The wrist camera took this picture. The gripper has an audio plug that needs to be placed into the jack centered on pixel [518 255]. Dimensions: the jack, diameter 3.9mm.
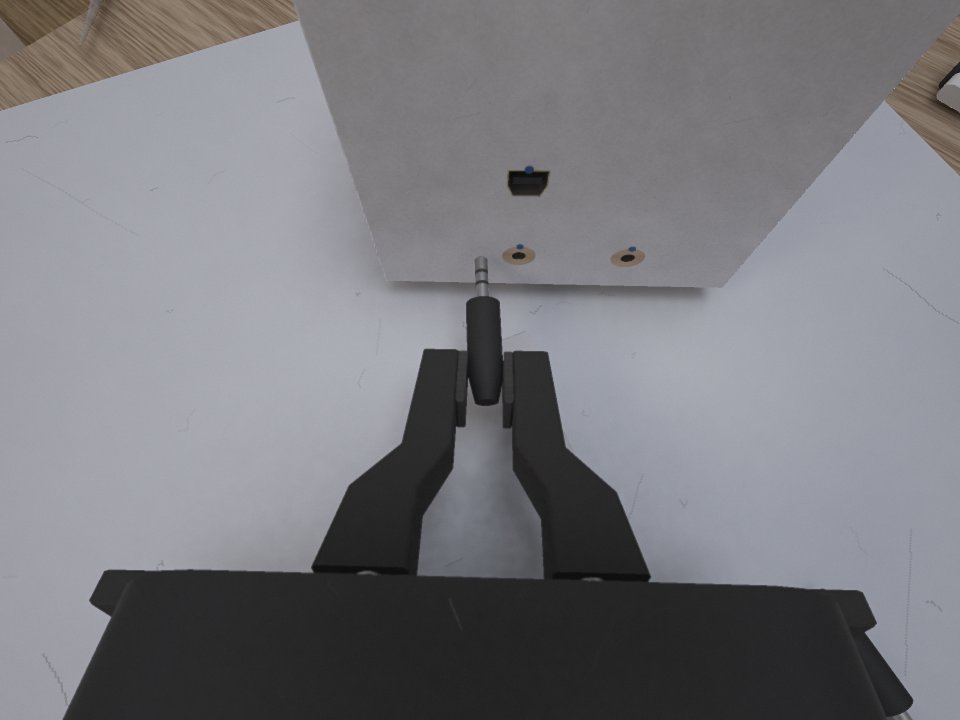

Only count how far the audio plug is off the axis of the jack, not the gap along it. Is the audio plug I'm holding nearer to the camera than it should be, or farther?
It's nearer than it should be.
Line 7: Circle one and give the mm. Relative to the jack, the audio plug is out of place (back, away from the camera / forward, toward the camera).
Forward, toward the camera, 2.3 mm
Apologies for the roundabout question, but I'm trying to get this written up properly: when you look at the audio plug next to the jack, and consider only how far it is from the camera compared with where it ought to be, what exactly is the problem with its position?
It's too close to the camera
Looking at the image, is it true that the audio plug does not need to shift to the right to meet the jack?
No
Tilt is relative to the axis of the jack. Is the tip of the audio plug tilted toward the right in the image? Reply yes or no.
no
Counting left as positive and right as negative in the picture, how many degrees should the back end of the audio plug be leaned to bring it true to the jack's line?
3.4°
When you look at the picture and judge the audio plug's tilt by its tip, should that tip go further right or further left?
The tip should go further right.
